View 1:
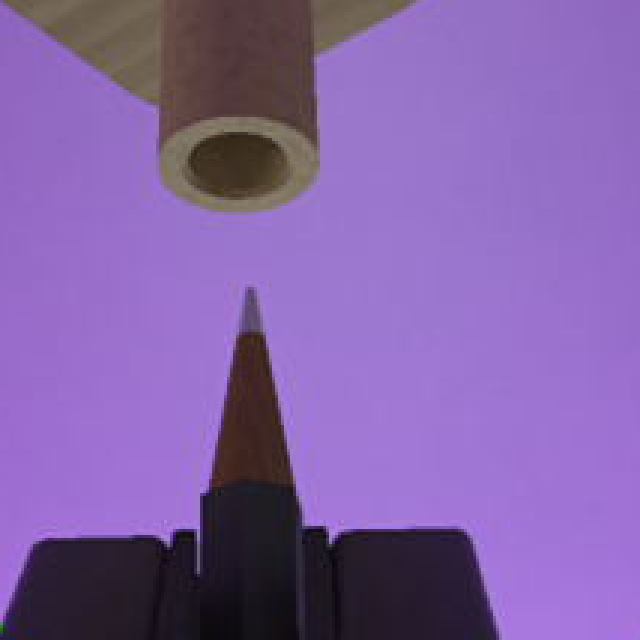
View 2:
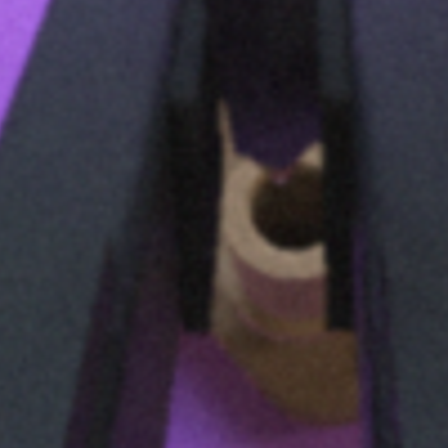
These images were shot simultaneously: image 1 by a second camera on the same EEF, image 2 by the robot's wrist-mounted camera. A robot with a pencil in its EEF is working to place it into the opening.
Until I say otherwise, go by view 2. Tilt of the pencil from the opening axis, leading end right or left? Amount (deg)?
0°
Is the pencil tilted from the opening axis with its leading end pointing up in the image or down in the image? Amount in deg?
0°
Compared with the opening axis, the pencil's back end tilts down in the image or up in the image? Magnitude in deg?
0°
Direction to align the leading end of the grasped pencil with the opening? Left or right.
right
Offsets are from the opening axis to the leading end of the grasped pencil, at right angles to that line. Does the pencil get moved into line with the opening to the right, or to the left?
right
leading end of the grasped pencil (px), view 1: x=250, y=289
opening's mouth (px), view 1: x=238, y=166
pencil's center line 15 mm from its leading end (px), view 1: x=251, y=436
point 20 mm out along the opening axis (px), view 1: x=238, y=342
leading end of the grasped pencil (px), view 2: x=280, y=179
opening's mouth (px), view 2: x=294, y=208
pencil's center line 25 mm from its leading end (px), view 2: x=272, y=112
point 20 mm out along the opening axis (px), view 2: x=290, y=165
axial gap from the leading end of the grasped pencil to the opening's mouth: 1.45 cm
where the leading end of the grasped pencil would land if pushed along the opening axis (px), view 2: x=284, y=210
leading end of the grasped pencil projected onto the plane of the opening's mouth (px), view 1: x=249, y=165
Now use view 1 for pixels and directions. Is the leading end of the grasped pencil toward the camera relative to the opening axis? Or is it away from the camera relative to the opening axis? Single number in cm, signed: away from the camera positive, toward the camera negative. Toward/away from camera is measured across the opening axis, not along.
-0.02
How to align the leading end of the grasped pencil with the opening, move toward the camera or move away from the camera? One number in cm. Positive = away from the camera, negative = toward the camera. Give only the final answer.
0.02
